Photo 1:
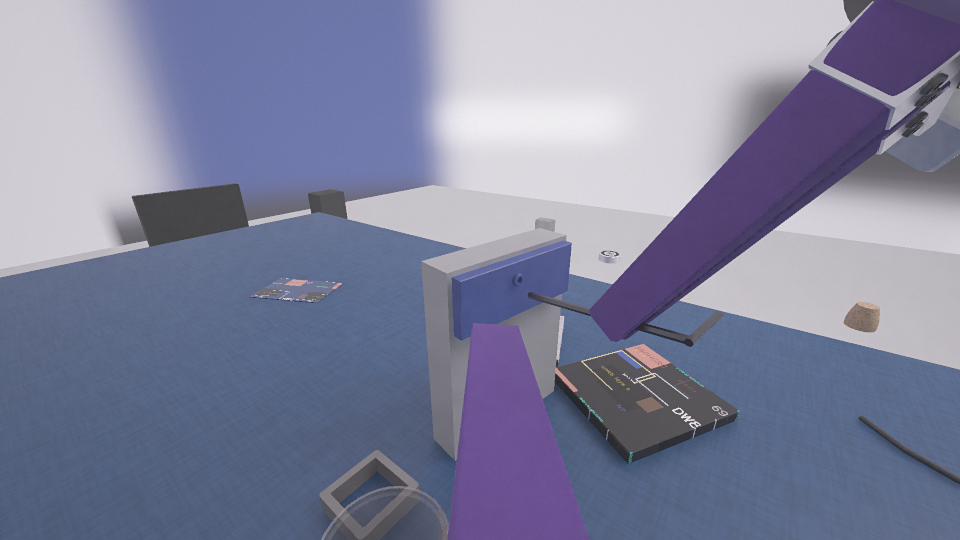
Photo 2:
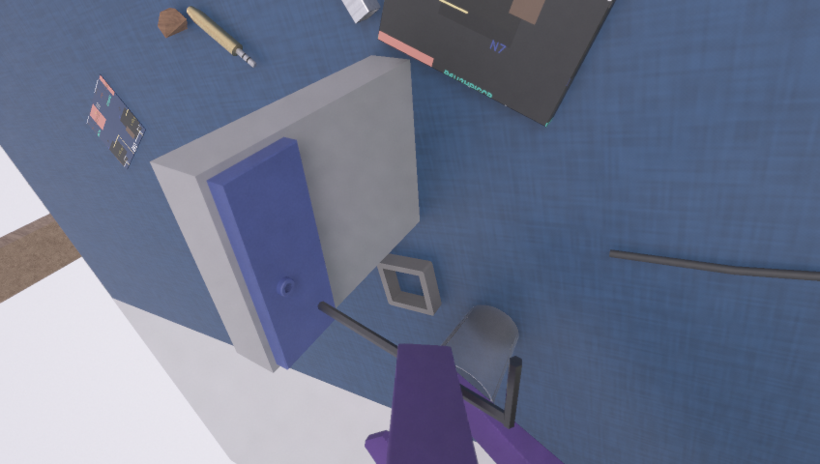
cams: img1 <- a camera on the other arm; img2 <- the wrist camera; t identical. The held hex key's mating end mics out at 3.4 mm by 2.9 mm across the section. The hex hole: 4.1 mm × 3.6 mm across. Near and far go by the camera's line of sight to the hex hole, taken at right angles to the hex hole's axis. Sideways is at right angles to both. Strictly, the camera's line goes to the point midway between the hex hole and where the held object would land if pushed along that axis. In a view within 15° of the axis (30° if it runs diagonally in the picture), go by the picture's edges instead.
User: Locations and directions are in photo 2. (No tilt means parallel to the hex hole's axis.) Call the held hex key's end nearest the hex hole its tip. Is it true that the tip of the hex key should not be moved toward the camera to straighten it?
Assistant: No
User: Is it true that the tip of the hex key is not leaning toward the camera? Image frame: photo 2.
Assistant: Yes
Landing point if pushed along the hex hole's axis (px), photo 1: [512, 287]
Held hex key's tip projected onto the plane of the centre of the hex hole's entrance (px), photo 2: [296, 294]
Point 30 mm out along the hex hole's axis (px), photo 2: [354, 316]
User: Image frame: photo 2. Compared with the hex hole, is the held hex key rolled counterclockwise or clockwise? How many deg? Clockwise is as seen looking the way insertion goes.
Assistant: Unclear from this view: somewhere between 28° clockwise and 12° counterclockwise. I'd look again from closer, or from another side.
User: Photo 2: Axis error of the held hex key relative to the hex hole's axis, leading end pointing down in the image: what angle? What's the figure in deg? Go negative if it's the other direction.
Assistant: -6
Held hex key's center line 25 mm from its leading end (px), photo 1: [570, 306]
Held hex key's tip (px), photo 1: [529, 294]
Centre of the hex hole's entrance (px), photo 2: [288, 287]
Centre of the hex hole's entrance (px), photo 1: [519, 280]
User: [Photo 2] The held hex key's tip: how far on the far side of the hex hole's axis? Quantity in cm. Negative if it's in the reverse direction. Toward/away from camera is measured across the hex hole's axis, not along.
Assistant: 0.59
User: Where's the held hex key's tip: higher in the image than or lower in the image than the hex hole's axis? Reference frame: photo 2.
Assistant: Lower
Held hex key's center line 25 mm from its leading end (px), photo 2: [371, 335]
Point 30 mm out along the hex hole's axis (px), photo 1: [565, 299]
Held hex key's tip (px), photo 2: [320, 304]
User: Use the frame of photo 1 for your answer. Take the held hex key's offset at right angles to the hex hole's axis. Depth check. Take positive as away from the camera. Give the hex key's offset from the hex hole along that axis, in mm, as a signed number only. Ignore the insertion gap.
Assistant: -3.3
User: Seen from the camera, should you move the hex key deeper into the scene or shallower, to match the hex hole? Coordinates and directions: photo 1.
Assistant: Deeper
